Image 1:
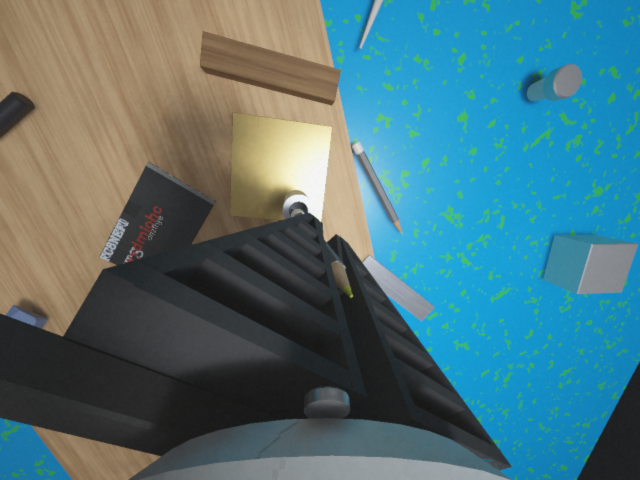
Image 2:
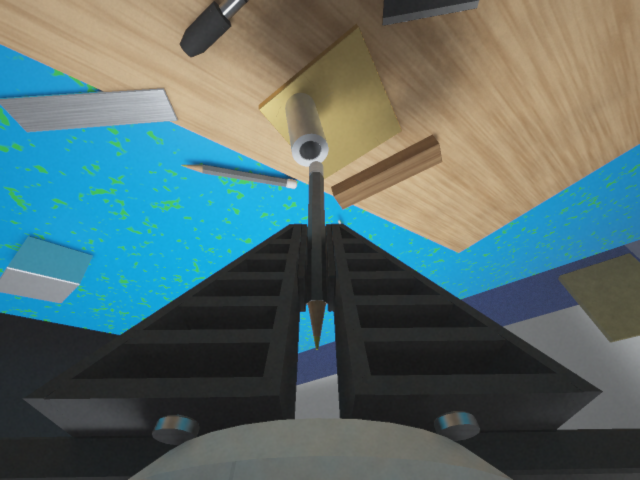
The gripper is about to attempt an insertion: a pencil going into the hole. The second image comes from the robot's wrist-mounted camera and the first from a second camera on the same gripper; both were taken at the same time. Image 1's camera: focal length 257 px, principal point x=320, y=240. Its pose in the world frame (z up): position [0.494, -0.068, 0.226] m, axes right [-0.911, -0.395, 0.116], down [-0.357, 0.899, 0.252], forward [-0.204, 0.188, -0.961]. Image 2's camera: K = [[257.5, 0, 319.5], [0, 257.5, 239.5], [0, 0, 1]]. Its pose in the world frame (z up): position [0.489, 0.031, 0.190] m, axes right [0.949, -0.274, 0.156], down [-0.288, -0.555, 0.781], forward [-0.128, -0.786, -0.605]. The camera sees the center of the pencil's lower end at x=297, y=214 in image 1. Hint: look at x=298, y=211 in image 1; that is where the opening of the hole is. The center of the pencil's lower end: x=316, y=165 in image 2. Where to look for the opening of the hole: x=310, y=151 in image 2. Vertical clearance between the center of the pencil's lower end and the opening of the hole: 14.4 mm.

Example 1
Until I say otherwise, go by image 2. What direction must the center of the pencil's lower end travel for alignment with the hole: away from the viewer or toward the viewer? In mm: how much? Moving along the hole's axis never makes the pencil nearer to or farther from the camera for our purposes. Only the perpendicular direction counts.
1 mm away
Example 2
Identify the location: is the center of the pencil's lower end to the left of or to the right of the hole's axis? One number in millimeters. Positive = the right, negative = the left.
1
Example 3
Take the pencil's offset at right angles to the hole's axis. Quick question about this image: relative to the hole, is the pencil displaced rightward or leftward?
It's displaced rightward.
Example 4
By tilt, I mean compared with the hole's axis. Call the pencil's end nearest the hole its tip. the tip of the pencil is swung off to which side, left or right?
right
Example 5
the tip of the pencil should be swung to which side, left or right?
left
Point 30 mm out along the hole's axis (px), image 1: x=301, y=219
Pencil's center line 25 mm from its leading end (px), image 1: x=305, y=227
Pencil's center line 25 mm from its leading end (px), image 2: x=316, y=201
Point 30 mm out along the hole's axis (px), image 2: x=318, y=188
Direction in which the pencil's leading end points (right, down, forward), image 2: [-0.01, -0.80, 0.60]
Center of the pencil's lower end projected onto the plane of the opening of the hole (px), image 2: x=312, y=149
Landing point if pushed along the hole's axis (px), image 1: x=296, y=211
